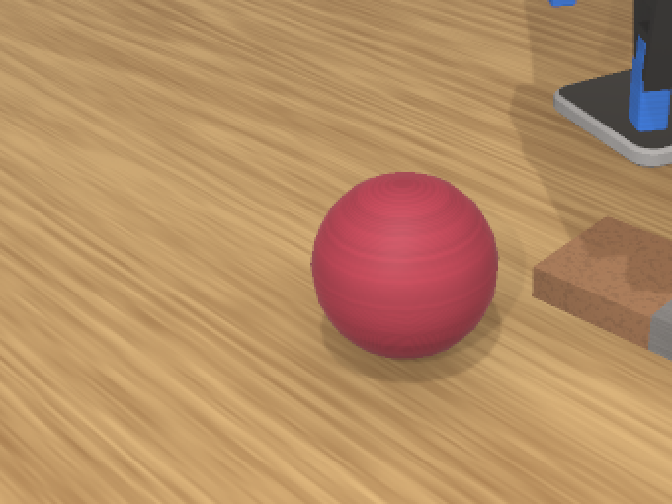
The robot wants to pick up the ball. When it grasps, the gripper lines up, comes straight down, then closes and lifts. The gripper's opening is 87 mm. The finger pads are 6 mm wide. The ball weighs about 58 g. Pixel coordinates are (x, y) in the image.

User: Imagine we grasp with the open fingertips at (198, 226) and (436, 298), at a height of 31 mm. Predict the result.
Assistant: A finger hits the ball on the way in.
